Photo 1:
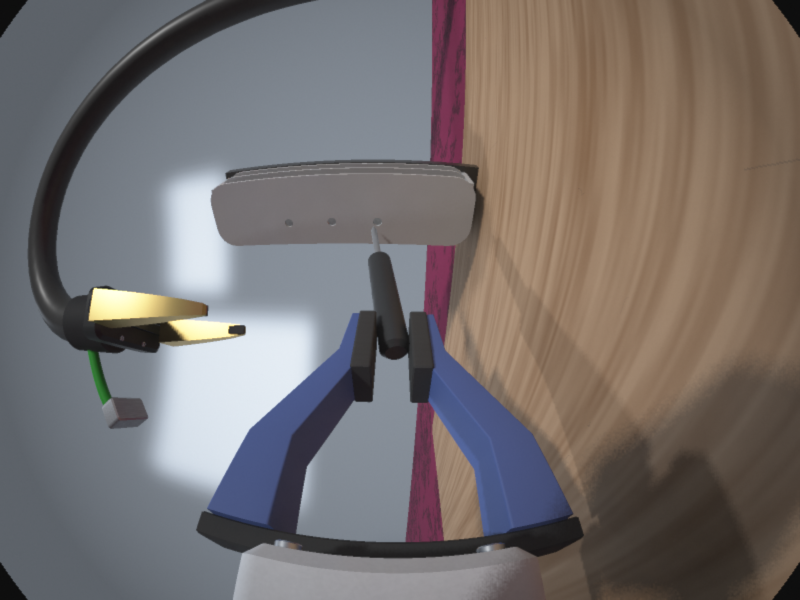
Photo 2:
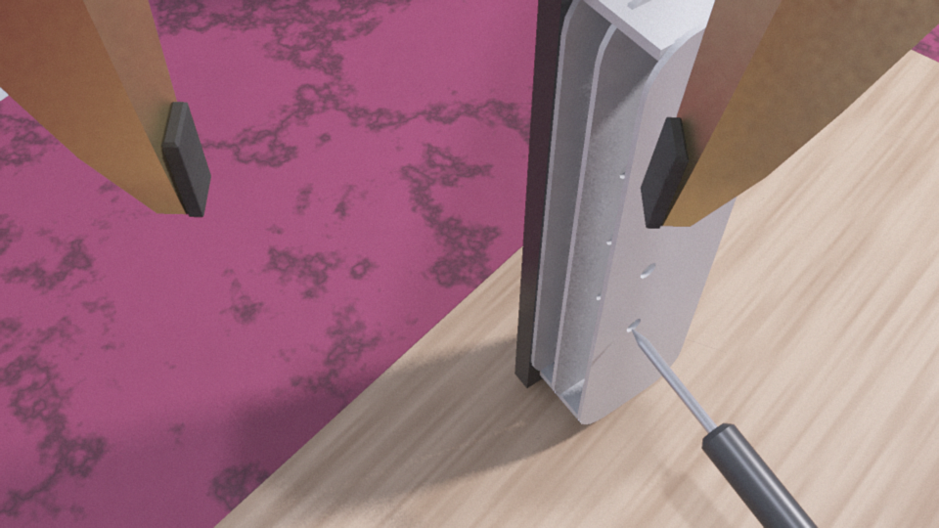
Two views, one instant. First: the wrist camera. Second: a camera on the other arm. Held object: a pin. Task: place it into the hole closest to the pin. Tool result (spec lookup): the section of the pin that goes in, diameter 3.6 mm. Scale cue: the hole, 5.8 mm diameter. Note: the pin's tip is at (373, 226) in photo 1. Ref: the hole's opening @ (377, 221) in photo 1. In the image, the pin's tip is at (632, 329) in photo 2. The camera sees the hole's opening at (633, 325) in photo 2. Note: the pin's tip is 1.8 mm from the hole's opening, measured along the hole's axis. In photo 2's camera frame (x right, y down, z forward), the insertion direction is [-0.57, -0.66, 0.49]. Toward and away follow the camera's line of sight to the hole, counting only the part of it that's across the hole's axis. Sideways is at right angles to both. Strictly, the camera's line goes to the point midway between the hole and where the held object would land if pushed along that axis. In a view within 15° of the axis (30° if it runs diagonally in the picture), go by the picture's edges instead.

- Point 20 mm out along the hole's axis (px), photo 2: (677, 370)
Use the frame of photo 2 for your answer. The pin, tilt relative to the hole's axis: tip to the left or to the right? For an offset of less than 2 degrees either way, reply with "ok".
Right
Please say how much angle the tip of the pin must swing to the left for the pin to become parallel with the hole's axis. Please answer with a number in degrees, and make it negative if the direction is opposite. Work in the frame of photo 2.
+5
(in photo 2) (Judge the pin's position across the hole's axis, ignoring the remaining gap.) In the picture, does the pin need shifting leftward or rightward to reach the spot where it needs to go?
It needs shifting rightward.
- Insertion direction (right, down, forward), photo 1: [0.00, -0.64, 0.77]
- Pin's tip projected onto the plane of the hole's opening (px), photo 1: (373, 225)
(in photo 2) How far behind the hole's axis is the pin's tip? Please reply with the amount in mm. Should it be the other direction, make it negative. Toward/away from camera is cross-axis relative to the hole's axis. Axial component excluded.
-4
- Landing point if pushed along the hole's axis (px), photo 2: (628, 325)
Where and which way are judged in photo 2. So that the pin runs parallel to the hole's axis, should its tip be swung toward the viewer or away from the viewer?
Away
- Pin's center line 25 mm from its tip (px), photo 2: (683, 393)
